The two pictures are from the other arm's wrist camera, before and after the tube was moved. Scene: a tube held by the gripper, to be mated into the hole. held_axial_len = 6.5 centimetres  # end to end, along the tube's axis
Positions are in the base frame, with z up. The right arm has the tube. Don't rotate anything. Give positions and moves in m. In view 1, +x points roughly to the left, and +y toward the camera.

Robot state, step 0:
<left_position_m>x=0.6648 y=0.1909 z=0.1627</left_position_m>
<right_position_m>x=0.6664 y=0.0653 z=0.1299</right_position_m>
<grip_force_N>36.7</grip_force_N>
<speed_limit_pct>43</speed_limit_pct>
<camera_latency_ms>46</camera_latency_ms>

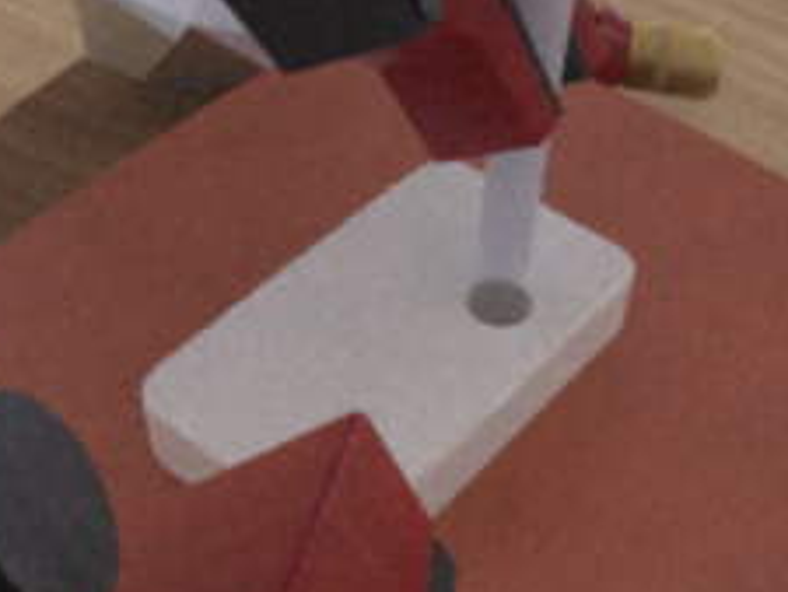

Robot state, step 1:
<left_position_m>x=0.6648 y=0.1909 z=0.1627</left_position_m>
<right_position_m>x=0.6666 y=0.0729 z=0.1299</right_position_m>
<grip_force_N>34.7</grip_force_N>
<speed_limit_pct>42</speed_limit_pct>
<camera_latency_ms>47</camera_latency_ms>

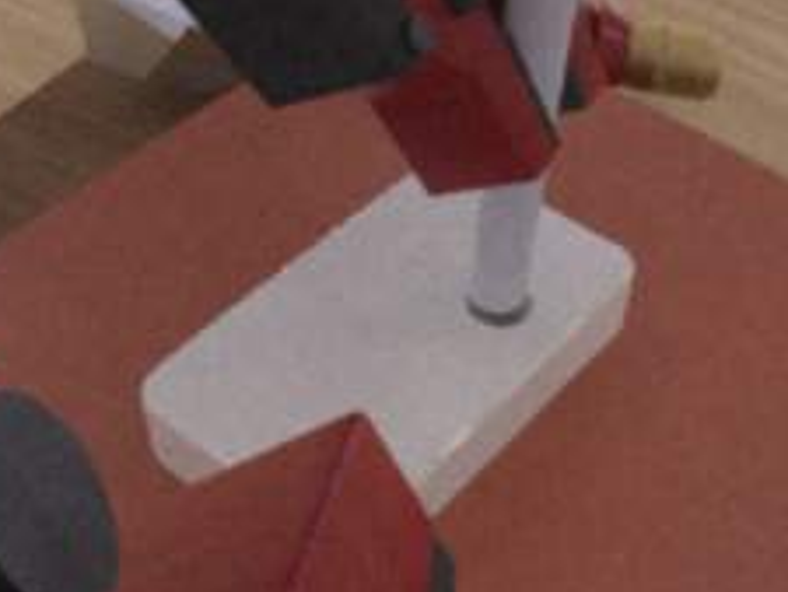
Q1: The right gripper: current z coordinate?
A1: 0.1299 m

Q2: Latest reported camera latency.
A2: 47 ms
